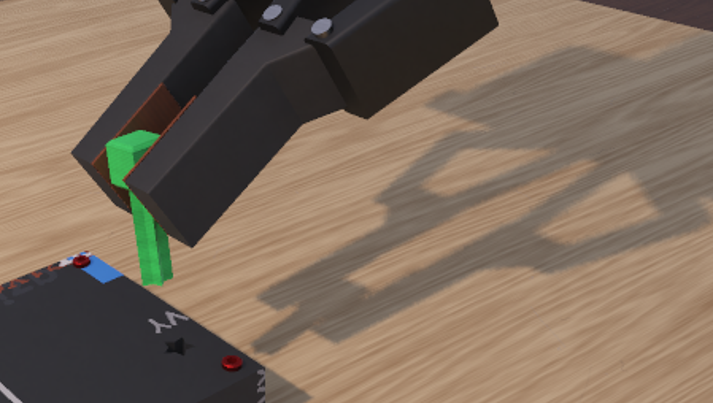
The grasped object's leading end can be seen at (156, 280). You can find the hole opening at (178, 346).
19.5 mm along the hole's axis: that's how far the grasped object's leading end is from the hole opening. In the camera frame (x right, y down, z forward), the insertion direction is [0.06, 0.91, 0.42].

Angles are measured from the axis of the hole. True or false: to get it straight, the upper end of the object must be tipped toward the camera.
True

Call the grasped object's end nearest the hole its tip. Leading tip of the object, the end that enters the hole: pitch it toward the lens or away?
Away

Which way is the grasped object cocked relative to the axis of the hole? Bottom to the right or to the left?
right

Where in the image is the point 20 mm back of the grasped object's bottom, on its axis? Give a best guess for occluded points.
(145, 202)

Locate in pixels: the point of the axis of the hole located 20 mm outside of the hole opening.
(175, 276)

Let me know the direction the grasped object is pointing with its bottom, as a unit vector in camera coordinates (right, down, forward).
[0.13, 0.94, 0.32]

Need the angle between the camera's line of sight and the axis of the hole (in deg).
56

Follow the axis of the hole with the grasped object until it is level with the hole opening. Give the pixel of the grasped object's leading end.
(159, 348)

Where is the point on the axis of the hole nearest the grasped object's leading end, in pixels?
(175, 278)
